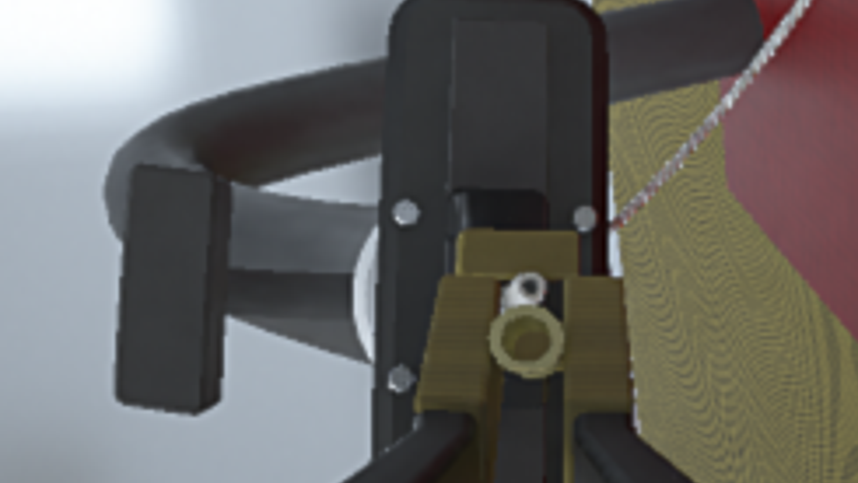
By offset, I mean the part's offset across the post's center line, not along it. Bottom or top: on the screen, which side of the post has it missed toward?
bottom

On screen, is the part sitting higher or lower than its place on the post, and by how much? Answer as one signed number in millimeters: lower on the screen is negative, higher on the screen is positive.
-9 mm

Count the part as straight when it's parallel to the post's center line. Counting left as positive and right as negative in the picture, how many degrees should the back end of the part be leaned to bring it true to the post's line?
-7°
